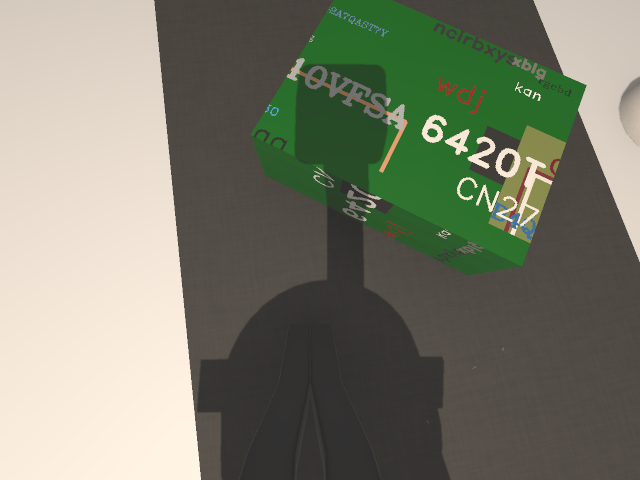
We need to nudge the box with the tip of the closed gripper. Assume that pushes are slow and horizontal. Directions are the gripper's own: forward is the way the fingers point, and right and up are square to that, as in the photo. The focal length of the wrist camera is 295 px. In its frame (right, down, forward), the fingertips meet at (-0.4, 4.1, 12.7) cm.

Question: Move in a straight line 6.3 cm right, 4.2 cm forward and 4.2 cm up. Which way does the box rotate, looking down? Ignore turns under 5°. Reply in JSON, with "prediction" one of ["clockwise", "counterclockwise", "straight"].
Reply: {"prediction": "counterclockwise"}

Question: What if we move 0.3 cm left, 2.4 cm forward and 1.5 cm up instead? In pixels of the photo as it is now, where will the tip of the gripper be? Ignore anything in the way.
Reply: (304, 271)

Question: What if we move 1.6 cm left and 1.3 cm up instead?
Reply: (271, 313)
